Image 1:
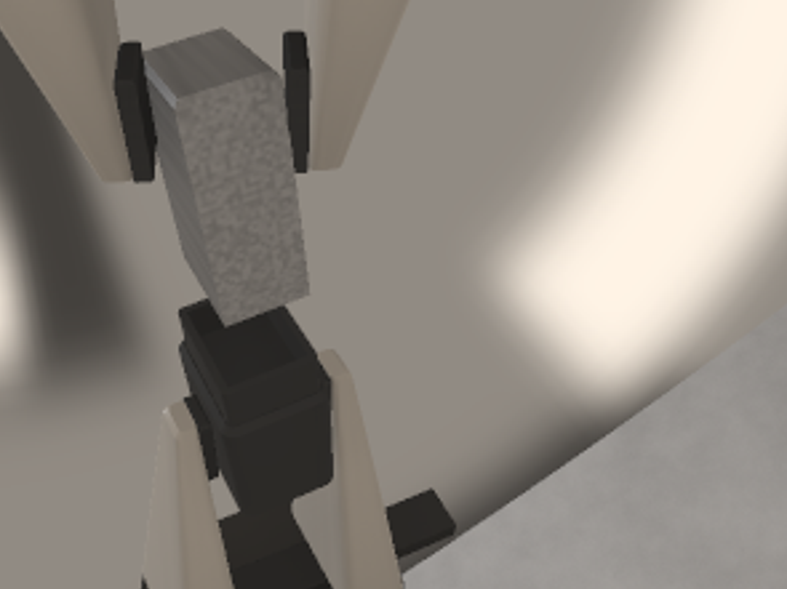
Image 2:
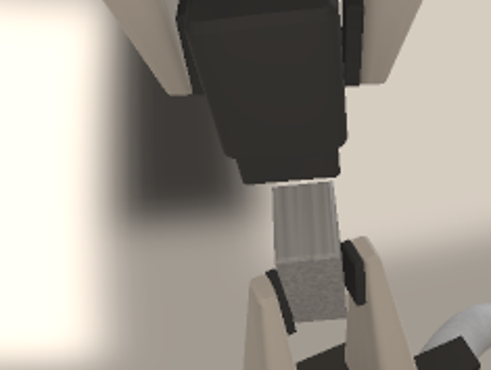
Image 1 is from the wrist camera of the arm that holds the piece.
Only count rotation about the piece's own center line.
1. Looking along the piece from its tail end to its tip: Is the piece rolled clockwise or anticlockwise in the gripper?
anticlockwise

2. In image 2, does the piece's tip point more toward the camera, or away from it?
toward
